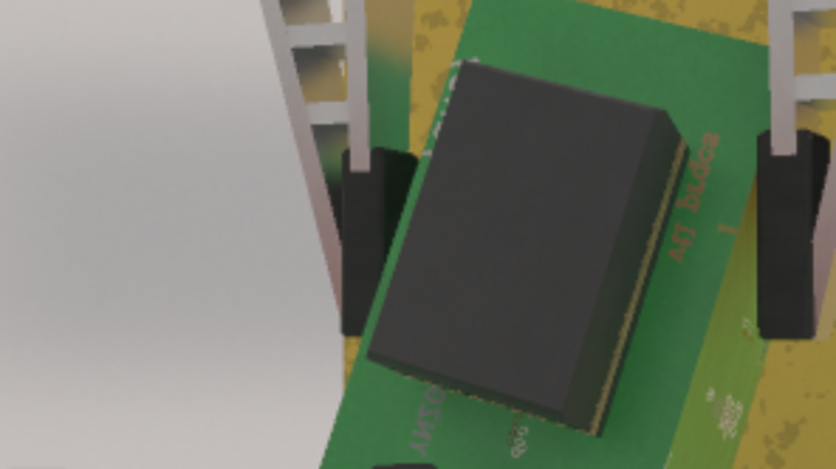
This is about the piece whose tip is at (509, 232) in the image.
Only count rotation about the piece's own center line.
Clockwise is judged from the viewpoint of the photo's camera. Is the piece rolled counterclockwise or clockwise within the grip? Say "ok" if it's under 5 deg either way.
Clockwise

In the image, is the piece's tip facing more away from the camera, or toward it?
Toward

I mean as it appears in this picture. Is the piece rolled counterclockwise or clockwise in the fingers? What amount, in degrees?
Clockwise, 15 deg

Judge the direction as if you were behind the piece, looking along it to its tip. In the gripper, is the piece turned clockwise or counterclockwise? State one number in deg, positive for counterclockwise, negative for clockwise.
15
